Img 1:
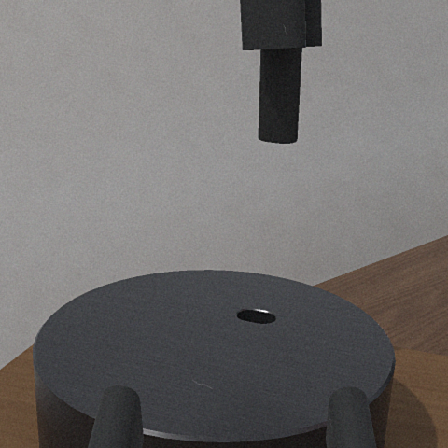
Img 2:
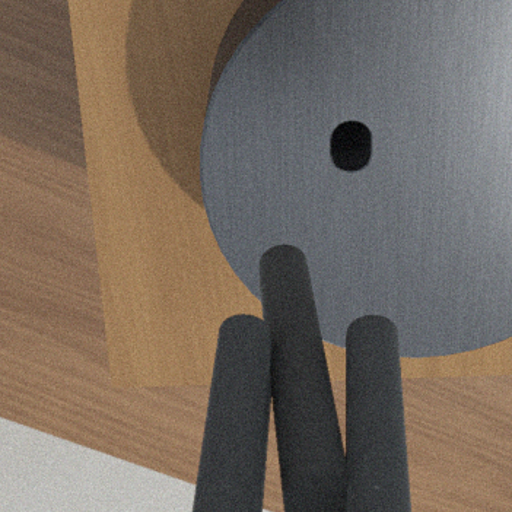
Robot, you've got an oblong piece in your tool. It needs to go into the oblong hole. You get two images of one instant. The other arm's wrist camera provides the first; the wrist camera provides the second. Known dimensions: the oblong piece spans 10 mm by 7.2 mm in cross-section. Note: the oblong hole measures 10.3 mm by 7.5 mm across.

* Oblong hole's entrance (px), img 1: (256, 315)
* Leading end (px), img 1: (277, 139)
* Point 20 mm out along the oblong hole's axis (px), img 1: (260, 243)
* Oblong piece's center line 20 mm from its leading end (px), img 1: (281, 57)
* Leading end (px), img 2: (283, 273)
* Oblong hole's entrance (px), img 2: (351, 147)
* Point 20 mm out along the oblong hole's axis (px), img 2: (359, 195)
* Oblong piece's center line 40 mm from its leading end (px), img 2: (311, 458)
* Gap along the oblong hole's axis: 43.4 mm
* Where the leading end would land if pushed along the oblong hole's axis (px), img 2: (280, 152)
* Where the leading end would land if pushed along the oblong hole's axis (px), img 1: (268, 296)
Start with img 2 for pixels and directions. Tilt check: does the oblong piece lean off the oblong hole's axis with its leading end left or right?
Left
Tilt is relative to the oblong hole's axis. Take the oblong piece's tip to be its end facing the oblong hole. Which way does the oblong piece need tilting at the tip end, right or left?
Right
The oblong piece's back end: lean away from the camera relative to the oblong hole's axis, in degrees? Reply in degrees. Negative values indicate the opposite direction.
0
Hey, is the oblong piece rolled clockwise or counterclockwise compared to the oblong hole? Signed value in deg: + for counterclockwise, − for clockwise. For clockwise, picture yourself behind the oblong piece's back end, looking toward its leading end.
0
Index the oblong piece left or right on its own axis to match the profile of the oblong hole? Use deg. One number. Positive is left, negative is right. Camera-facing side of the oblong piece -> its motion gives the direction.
0
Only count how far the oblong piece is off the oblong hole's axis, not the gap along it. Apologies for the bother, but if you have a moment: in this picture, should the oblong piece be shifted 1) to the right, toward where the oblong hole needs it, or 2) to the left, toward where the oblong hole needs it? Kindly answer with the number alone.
1
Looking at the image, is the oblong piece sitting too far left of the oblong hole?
Yes
